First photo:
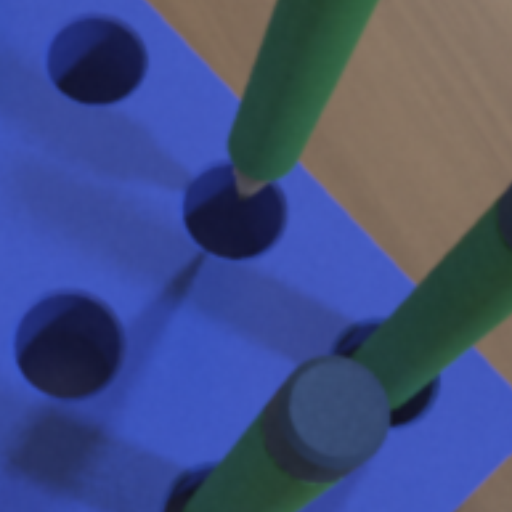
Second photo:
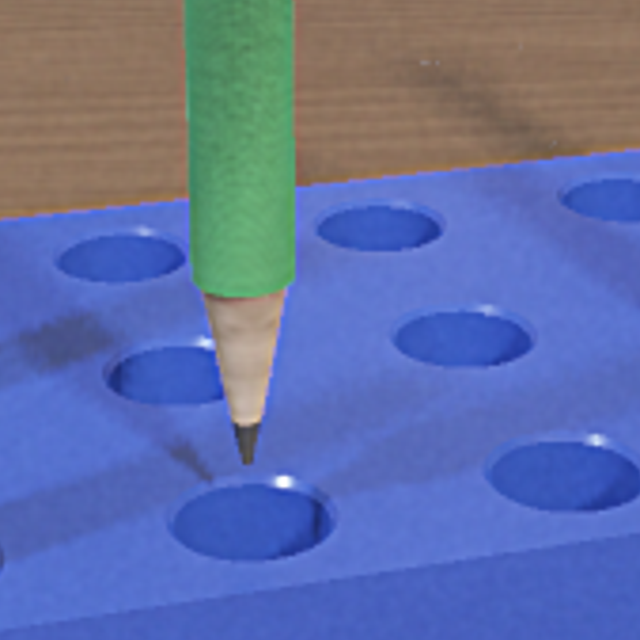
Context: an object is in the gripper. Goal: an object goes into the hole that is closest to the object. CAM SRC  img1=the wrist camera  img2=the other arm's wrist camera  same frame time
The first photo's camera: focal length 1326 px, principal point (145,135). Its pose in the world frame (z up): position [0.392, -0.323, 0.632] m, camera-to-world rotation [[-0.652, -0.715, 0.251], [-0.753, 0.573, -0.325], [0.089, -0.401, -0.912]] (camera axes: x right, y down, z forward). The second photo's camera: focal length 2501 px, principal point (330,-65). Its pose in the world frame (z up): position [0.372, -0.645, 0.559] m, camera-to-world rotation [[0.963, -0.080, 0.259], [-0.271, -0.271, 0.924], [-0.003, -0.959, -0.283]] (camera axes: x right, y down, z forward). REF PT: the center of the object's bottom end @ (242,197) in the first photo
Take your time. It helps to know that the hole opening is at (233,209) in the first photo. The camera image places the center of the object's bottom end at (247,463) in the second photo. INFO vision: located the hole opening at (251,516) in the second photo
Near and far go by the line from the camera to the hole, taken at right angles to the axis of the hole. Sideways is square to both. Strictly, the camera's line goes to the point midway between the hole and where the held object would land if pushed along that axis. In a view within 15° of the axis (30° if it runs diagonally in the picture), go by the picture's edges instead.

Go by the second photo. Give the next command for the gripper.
It's lined up and straight, so push it straight in.
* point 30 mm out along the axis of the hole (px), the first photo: (262,141)
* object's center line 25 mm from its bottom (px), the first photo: (266,140)
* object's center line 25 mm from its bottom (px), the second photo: (243,252)
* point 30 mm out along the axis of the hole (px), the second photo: (248,266)
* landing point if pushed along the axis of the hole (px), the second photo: (248,517)
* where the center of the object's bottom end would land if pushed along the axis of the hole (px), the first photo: (236,211)
